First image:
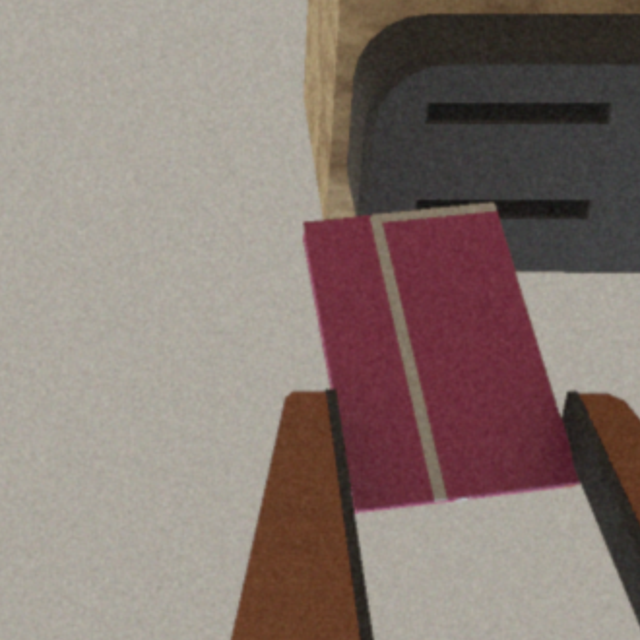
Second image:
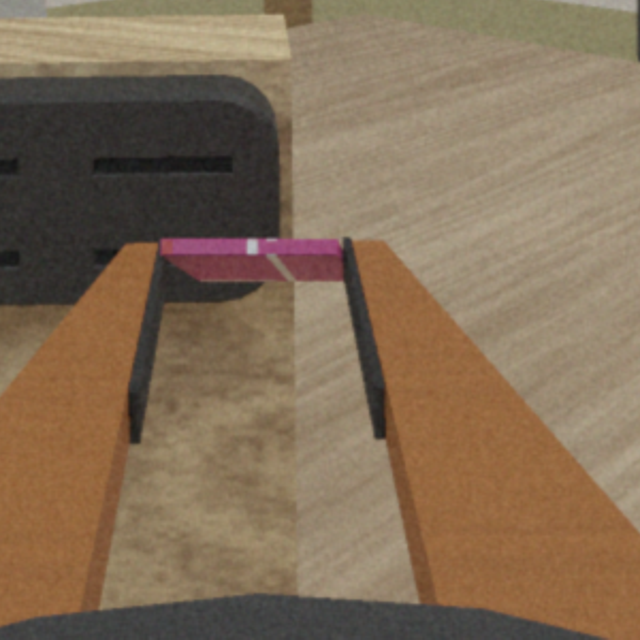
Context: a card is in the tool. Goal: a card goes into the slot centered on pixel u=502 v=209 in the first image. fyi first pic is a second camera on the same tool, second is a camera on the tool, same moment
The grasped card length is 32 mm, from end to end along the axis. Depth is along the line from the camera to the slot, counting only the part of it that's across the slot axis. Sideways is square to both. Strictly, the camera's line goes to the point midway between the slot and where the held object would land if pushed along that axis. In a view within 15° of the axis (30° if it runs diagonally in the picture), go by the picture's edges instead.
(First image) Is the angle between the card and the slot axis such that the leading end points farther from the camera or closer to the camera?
Closer

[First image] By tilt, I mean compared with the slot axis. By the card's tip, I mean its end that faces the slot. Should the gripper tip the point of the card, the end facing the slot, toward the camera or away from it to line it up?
Away from it

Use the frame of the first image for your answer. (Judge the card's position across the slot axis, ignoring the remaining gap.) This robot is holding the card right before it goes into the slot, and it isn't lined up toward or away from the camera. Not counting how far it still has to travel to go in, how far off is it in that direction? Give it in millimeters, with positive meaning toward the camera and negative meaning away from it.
+18.4 mm

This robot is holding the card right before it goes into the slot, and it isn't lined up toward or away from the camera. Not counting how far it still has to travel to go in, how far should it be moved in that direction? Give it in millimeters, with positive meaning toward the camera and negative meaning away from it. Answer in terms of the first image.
-18.4 mm

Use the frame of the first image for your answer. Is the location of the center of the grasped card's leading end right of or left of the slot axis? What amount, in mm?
Left, 13.2 mm
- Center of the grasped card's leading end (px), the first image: [397, 214]
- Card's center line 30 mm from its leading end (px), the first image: [462, 478]
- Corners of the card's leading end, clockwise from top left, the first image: [302, 221], [494, 202], [489, 209], [300, 227]
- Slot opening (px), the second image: [163, 166]
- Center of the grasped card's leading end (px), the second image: [274, 274]
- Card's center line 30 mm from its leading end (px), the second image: [250, 249]
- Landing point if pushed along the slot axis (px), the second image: [272, 231]
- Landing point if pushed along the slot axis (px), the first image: [375, 139]

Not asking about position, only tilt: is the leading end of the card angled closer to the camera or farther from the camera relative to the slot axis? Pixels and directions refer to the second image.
Farther

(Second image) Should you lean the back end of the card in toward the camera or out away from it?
away
